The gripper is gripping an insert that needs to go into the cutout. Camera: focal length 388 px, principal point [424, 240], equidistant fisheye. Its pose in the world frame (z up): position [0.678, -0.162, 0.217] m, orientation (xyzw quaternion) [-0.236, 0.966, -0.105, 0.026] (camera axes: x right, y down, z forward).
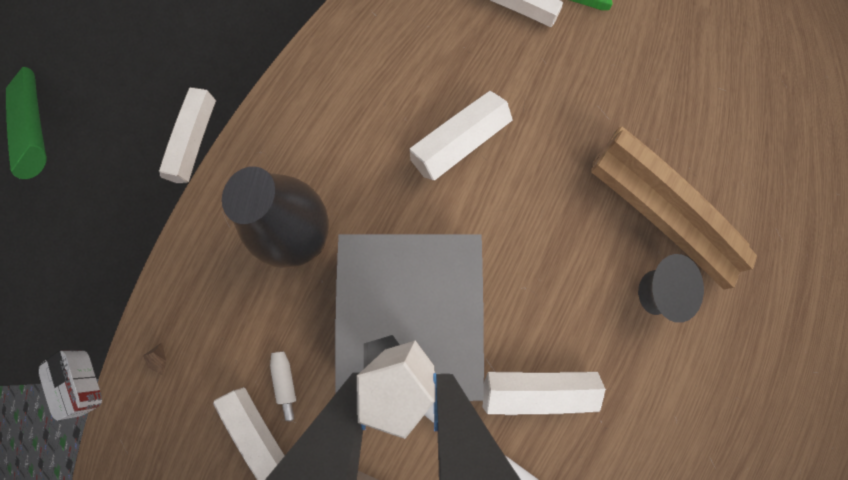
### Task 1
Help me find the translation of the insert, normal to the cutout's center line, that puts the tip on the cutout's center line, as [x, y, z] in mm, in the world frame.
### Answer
[10.3, 3.1, 0.0]

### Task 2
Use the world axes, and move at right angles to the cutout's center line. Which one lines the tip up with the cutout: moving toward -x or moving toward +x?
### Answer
+x

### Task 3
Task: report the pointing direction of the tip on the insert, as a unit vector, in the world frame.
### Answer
[0.00, -0.06, -1.00]

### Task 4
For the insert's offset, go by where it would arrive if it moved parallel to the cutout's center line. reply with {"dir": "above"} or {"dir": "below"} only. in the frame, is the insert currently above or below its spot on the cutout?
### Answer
{"dir": "below"}

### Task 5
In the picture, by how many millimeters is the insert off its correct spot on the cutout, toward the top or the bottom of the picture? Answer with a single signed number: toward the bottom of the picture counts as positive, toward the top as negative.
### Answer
+2 mm

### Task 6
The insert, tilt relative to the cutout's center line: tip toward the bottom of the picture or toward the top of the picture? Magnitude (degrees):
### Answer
2.9 degrees up
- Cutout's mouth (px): [384, 359]
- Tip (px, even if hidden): [406, 365]
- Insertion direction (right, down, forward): [0.00, 0.21, 0.98]
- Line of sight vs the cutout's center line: 7.8 degrees
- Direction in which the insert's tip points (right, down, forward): [0.02, 0.16, 0.99]
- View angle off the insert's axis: 9.8 degrees

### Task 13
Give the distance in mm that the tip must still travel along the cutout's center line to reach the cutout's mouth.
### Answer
Hard to tell when looking along the axis: roughly 0 to 16 mm. A side view would help.
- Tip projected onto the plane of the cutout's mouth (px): [407, 364]
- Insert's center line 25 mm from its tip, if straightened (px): [404, 372]
